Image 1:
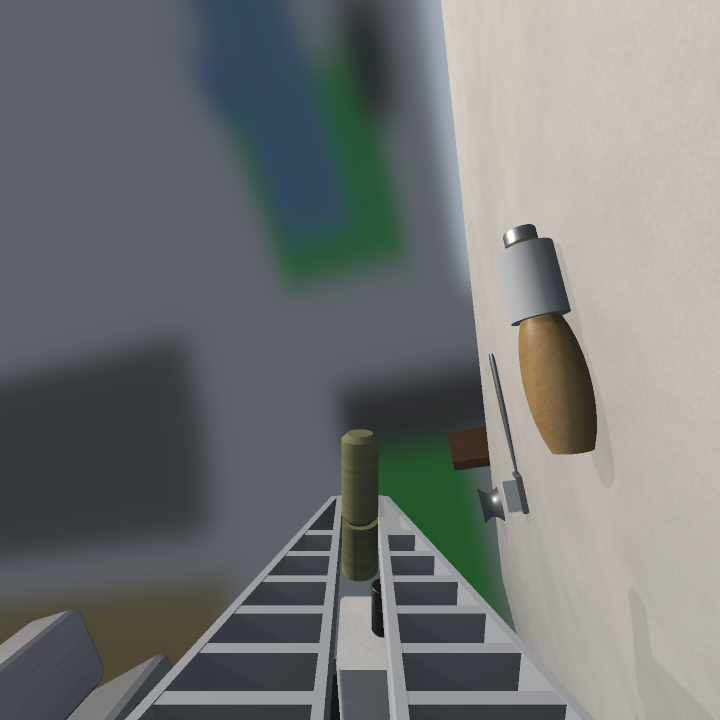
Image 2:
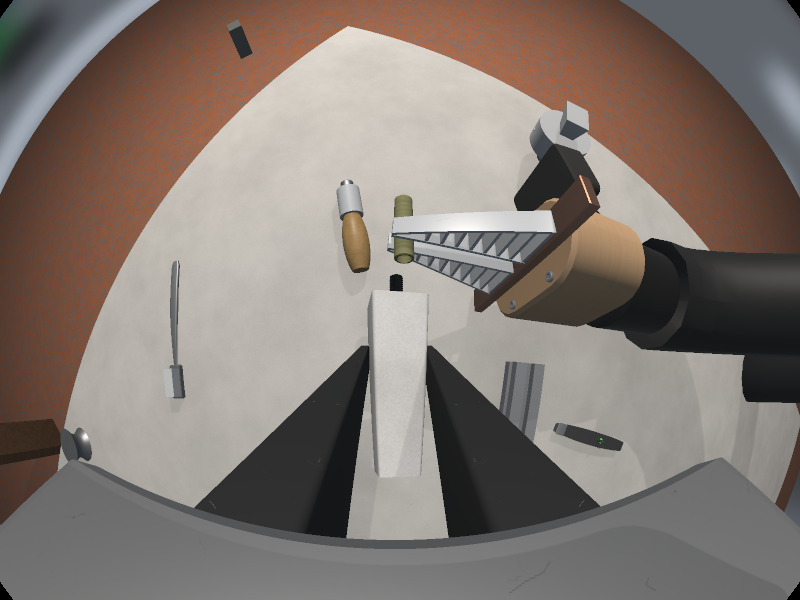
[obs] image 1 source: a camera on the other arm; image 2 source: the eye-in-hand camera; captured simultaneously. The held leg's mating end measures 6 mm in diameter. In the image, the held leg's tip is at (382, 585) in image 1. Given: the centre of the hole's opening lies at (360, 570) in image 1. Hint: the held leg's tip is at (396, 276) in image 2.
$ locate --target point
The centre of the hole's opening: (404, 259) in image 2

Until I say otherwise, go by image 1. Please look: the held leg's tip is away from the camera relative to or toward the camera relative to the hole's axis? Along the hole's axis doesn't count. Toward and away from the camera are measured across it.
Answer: away
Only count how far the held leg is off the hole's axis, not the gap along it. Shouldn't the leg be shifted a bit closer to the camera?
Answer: Yes
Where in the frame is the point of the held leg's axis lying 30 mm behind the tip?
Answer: (382, 689)
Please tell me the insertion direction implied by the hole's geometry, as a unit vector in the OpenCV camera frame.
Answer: [0.00, -0.99, -0.10]
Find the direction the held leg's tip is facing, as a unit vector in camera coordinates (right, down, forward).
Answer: [0.00, -0.99, -0.10]
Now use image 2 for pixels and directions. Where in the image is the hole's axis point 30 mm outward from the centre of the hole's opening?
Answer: (405, 324)
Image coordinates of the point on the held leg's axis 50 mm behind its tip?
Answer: (396, 391)
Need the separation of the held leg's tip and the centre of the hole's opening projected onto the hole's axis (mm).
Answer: 6.0 mm
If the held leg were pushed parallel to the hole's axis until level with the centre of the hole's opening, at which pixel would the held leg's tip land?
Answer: (396, 265)
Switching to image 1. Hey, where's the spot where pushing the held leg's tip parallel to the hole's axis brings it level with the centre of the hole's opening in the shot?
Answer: (383, 563)
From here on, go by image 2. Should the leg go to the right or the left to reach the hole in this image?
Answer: The right
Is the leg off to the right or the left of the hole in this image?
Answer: The left
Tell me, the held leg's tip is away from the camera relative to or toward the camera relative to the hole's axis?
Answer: away
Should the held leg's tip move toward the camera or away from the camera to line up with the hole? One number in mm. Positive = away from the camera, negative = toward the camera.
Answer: -5.4
